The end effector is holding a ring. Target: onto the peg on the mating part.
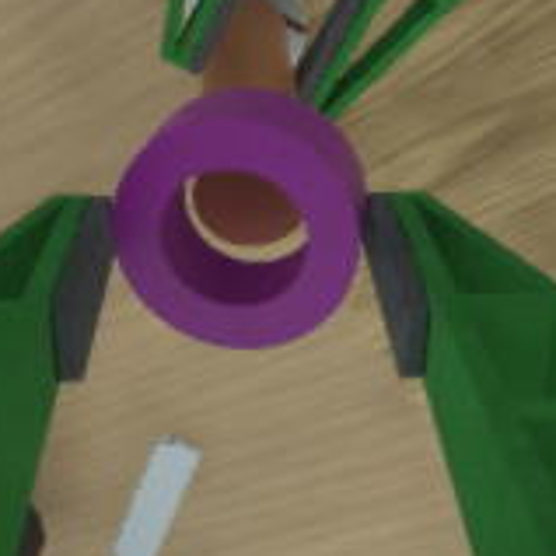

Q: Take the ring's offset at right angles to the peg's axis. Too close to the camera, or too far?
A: Too close.

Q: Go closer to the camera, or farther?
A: Farther.

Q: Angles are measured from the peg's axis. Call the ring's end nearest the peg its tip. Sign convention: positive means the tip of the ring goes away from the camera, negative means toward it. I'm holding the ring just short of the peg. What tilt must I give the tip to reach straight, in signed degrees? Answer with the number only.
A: -7

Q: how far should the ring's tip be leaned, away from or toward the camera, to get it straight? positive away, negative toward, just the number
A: -7°

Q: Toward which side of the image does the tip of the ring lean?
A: Right
